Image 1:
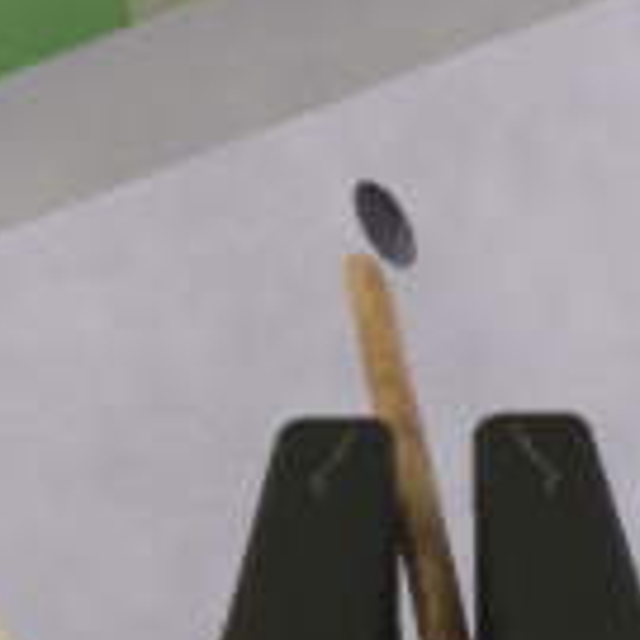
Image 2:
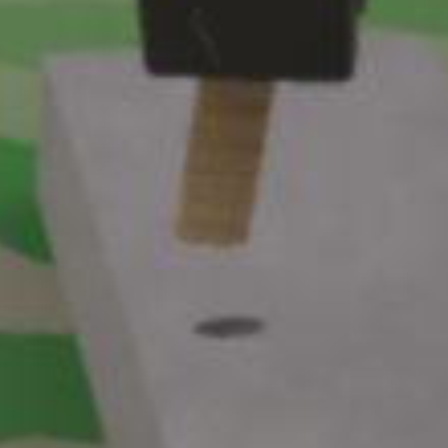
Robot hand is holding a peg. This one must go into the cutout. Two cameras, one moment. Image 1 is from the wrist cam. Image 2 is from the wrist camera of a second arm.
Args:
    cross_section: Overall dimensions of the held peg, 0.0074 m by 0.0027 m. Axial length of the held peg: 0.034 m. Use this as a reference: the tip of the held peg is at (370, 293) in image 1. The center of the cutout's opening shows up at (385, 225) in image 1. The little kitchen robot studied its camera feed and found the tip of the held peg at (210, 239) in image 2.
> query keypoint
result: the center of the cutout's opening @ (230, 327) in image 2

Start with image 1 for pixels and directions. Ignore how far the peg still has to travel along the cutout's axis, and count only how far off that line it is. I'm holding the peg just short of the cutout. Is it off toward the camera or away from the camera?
It's off toward the camera.
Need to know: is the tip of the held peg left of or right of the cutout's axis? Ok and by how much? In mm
Left, 1.3 mm
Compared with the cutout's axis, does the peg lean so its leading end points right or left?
Left
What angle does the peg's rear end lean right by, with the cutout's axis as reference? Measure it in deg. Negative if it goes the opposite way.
5
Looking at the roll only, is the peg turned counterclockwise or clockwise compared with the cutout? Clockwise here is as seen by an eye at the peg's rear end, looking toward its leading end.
Clockwise
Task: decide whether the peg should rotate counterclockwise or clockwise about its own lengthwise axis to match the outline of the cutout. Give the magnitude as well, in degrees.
Counterclockwise, 8°
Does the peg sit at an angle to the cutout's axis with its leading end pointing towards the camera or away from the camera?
Towards
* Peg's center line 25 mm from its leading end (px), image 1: (430, 570)
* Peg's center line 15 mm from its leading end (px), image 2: (233, 103)
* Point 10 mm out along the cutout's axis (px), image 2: (239, 247)
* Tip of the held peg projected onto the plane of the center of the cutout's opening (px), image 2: (201, 331)
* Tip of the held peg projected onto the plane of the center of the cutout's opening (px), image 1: (362, 191)
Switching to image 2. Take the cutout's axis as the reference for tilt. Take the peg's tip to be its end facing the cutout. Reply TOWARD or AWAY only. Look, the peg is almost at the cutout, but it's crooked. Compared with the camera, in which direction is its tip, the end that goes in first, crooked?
TOWARD
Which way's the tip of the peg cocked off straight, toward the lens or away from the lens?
Toward
